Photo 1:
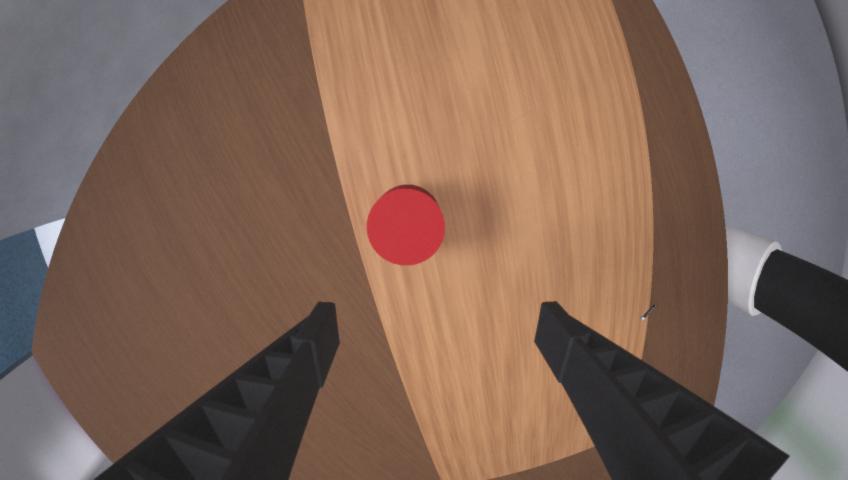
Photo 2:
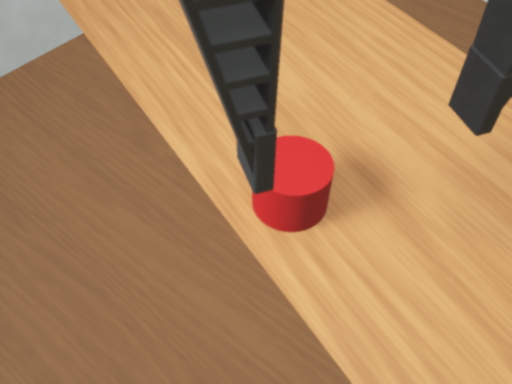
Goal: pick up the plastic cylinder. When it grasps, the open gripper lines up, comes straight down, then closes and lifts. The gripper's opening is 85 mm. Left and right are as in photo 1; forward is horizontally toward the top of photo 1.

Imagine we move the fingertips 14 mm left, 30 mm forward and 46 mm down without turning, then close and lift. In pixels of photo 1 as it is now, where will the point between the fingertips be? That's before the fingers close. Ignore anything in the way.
(408, 230)

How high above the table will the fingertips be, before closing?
22 mm

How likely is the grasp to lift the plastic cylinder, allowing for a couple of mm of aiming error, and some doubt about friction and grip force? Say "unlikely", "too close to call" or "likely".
likely
